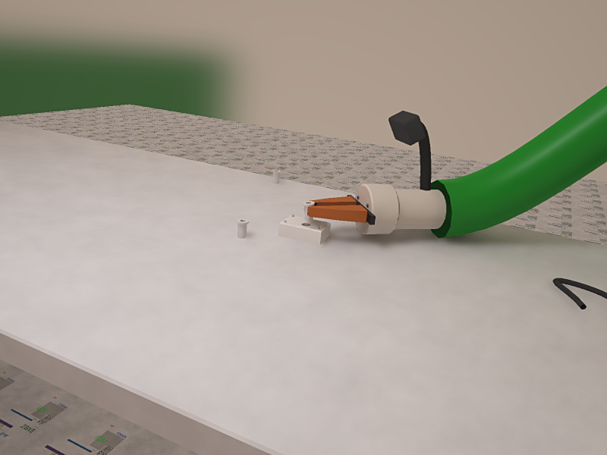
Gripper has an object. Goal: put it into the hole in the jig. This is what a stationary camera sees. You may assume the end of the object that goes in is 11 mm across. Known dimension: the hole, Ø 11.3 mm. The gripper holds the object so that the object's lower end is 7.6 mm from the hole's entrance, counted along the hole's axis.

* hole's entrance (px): [305, 224]
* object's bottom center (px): [309, 218]
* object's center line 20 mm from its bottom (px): [308, 203]
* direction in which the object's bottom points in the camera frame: [0.05, 0.93, 0.37]
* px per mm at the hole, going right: 0.8
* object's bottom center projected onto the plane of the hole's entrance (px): [308, 224]
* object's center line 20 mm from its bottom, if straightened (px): [310, 203]
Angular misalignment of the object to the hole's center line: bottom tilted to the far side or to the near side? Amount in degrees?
Can't tell exactly from this view: somewhere between 7.0° to the near side and 22.0° to the far side. A closer look or another angle would help.
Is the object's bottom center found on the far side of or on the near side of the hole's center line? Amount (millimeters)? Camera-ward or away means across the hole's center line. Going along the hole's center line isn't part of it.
Hard to tell from this view: somewhere between 5 mm to the near side and 11 mm to the far side. I'd look again from closer, or from another side.
